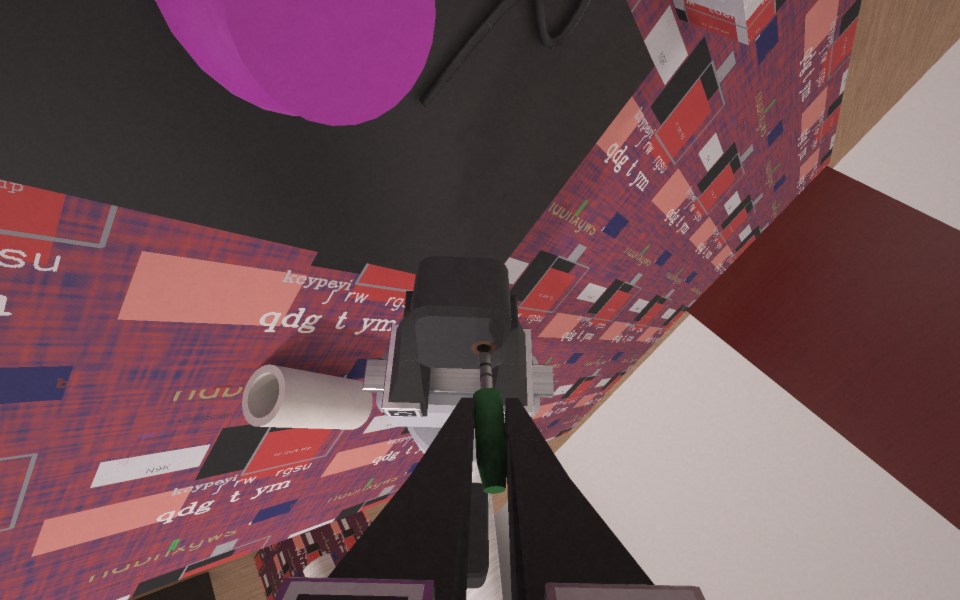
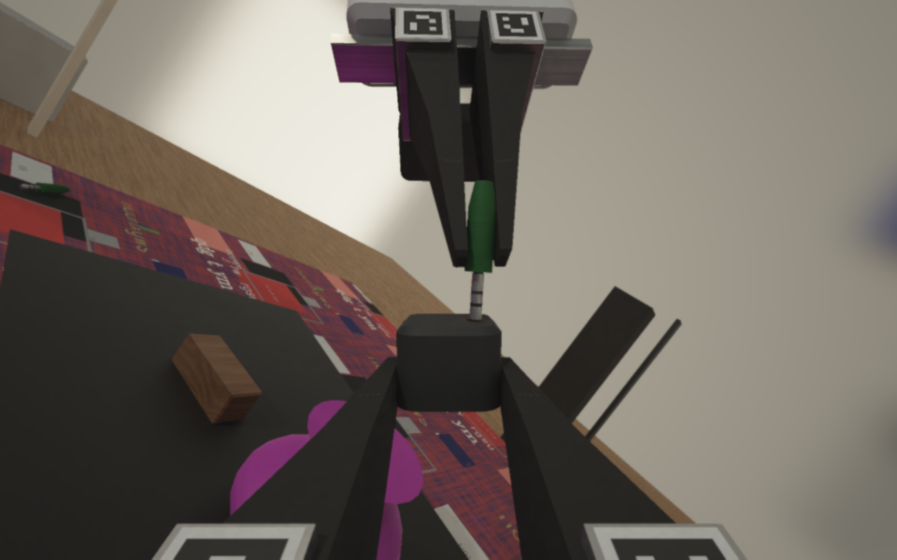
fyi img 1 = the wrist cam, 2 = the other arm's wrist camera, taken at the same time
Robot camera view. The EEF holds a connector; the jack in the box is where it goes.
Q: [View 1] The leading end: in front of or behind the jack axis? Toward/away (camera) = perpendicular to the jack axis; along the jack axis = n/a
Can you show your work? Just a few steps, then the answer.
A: View 1: leading end at [484, 353], jack at [483, 348]
View 2: leading end at [475, 320], jack at [473, 320]
Let g be the gap along the axis, d the offset away from view 1's camera, and s the offset to the right in view 1
s ≈ 0.1 mm
In view 1 it looks 1.7 mm out along the axis: 0.81 g + 0.59 d = 1.7
In view 2 it looks -0.2 mm out along the axis: 0.99 g - 0.15 d + 0.02 s = -0.2
Solving: g = 0.2 mm, d = 2.6 mm
So: Behind
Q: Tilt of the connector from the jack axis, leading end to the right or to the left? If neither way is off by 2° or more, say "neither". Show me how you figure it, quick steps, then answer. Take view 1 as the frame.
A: Leading end at [484, 353]
30 mm back along its center line: [491, 451]
If it were straight, that would be at [484, 451]
The difference has a component of 7.1 px to the right
At about 3.97 px/mm, that's 7.1 / 3.97 = 1.8 mm
Its back end leans asin(1.8 / 30) = 3° that way, so its leading end points to the left
So: Left
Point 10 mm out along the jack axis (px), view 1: [483, 377]
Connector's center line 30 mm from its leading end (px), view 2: [481, 215]
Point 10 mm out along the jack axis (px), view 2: [473, 286]
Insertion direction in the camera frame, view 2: [0.00, 1.00, 0.05]
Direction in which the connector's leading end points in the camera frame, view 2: [-0.06, 1.00, 0.05]
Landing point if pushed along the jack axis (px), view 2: [475, 321]
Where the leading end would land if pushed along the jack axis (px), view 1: [484, 353]
